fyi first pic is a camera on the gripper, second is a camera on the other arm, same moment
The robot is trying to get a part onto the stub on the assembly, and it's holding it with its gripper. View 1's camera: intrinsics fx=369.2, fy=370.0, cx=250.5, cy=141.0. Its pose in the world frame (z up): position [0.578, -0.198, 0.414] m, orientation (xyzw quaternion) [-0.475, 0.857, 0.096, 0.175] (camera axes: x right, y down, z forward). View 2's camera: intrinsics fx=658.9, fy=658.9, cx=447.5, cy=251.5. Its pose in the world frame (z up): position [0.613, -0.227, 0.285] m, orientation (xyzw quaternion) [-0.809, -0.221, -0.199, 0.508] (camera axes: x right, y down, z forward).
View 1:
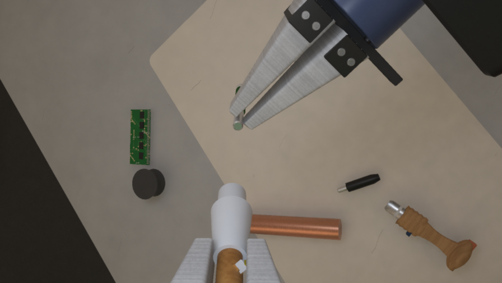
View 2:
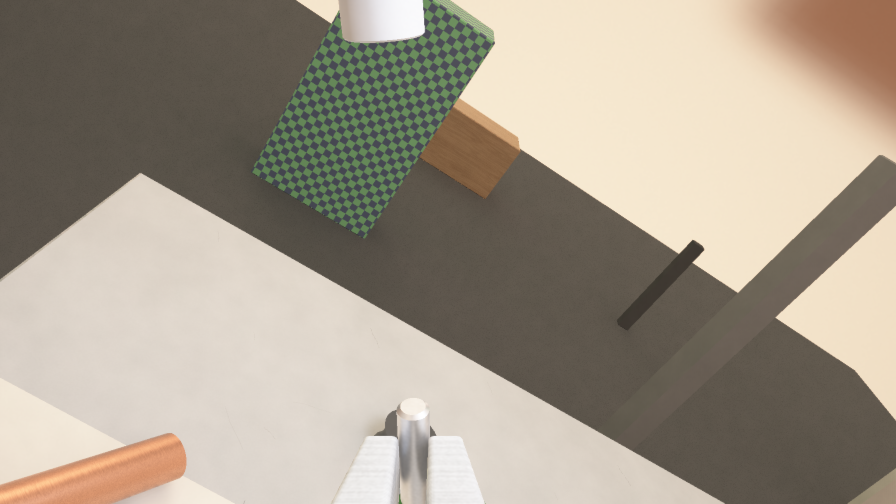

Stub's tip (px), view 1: x=237, y=126
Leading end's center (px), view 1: x=232, y=194
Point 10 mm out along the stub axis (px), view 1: x=237, y=132
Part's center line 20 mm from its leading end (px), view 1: x=231, y=223
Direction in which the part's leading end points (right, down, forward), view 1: [-0.03, -0.46, 0.89]
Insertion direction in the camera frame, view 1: [0.00, -0.41, 0.91]
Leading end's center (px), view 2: x=384, y=36
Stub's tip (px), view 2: x=412, y=406
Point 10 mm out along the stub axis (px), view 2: x=411, y=365
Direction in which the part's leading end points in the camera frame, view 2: [0.05, 0.89, 0.45]
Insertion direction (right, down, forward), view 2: [0.00, 0.89, 0.46]
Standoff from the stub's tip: 70.1 mm
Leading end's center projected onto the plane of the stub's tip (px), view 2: x=399, y=394
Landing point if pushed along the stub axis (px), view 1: x=237, y=133

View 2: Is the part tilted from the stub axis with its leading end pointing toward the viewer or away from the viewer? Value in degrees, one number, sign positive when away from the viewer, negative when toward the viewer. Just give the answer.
-1

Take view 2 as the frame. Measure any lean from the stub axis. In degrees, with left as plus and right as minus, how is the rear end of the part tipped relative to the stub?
+3°

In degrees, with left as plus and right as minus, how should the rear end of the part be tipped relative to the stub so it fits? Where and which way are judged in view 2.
-3°

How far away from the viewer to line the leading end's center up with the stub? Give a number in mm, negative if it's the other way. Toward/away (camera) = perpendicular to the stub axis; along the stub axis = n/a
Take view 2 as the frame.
-3.8

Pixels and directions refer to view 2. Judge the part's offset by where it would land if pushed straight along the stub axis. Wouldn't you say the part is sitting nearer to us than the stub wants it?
No
